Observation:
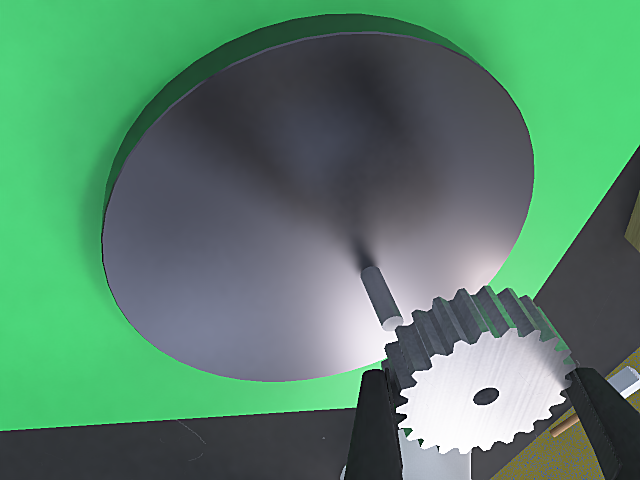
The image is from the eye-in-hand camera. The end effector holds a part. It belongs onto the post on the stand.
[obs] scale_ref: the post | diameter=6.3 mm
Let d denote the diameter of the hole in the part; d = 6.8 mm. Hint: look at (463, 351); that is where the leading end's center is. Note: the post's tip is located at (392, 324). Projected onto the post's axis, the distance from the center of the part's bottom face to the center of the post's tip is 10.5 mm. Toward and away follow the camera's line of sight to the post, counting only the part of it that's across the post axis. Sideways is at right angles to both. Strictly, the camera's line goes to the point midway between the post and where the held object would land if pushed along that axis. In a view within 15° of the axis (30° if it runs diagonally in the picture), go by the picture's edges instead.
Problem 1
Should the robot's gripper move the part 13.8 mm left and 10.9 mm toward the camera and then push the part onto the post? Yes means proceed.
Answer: No. Swing the part's tail end 2 degrees right and 8 degrees away from the camera, pivoting on its leading end. Then make that move, and push it straight on.

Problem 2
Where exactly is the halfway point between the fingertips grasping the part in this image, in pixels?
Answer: (476, 376)

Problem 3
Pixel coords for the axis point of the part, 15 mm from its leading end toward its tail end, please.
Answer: (485, 395)

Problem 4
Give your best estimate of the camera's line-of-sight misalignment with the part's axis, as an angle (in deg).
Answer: 51 degrees

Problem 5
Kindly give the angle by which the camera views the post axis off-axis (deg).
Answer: 54 degrees

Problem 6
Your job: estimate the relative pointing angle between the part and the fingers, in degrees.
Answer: 8 degrees

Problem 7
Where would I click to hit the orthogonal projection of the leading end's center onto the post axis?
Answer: (406, 354)

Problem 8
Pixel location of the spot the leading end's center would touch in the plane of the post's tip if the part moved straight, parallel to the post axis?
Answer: (447, 322)
